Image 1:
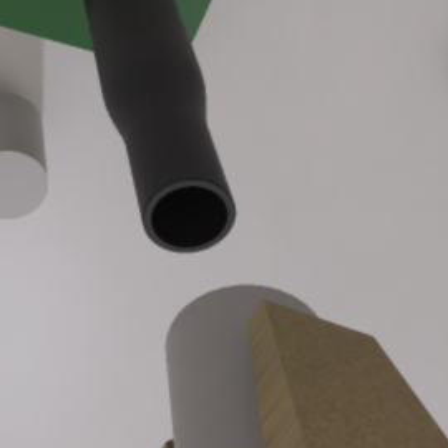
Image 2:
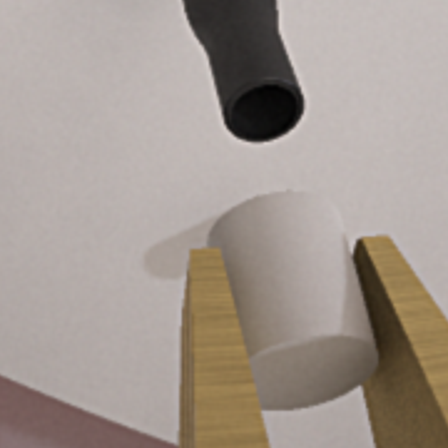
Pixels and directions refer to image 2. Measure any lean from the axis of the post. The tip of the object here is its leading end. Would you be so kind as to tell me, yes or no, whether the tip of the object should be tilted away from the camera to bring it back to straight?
Yes
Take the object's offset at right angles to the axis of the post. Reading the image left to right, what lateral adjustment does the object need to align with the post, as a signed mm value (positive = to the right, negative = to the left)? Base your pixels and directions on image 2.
+4 mm
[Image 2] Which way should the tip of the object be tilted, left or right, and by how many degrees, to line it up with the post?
Left, 2 degrees
